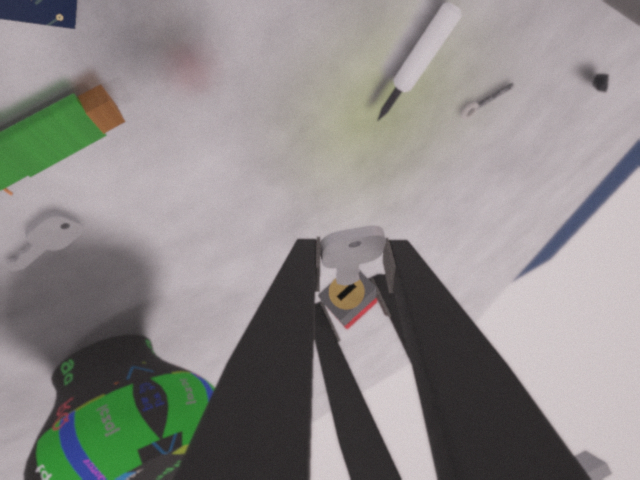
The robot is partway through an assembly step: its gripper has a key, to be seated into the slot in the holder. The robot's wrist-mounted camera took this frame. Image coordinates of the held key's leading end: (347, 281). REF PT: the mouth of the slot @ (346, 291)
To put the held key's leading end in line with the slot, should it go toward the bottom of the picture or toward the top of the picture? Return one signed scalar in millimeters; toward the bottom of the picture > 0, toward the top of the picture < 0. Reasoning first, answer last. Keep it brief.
Tip at (347, 281), slot at (346, 291)
Gap along the axis ≈ 16.2 mm
Pushed straight in, it lands at (350, 290)
Its miss has a component of 1.0 px toward the top of the picture
Scale that way ≈ 2.51 px/mm
Offset = 1.0 / 2.51 = 0.4 mm
Answer: 0.4

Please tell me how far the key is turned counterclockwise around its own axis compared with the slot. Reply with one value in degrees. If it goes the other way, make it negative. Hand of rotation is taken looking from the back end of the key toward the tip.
-29

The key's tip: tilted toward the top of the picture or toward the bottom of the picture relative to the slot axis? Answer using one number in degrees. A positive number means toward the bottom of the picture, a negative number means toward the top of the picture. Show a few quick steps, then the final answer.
Tip at (347, 281)
30 mm back along its center line: (352, 245)
If it were straight, that would be at (339, 261)
The difference has a component of 16.5 px toward the top of the picture
At about 3.22 px/mm, that's 16.5 / 3.22 = 5.1 mm
Its back end leans asin(5.1 / 30) = 10° that way, so its tip points toward the bottom of the picture
Answer: 10

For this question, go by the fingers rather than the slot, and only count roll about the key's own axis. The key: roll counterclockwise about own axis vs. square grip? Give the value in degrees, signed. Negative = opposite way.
12

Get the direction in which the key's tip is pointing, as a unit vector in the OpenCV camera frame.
[0.00, 0.45, 0.89]

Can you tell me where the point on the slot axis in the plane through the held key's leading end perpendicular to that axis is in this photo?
(342, 283)
